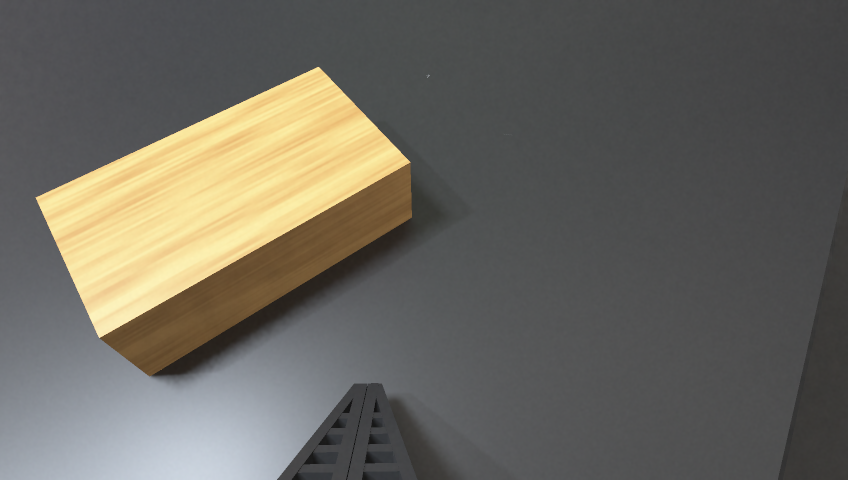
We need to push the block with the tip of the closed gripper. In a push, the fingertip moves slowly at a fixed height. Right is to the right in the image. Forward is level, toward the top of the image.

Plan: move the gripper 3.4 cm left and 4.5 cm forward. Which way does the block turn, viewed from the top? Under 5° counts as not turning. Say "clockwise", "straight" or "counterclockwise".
straight

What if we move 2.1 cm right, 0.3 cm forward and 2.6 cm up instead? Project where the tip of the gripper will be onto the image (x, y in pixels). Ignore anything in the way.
(455, 348)

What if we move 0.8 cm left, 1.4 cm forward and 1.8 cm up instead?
(332, 315)
